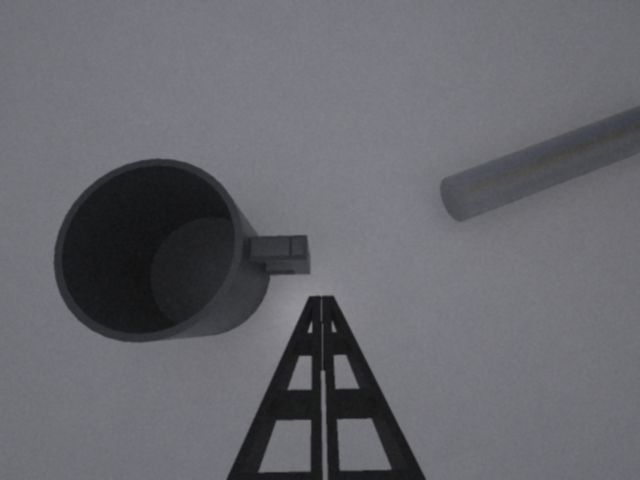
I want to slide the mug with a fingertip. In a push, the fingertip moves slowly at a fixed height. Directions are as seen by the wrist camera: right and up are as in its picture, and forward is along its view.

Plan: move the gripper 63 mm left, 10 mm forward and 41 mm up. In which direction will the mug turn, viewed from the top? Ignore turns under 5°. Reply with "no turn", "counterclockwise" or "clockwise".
counterclockwise

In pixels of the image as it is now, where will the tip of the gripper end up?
[189, 211]

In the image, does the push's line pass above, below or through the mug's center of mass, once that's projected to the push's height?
Above it

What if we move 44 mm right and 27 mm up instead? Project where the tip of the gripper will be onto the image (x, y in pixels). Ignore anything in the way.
[420, 241]

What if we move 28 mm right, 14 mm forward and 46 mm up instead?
[377, 200]

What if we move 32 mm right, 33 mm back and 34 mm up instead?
[414, 220]

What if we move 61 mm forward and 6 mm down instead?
[321, 292]

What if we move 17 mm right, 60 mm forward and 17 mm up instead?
[348, 256]

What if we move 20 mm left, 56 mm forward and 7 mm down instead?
[288, 297]

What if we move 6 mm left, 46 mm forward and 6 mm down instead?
[311, 296]

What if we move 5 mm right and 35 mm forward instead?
[331, 290]
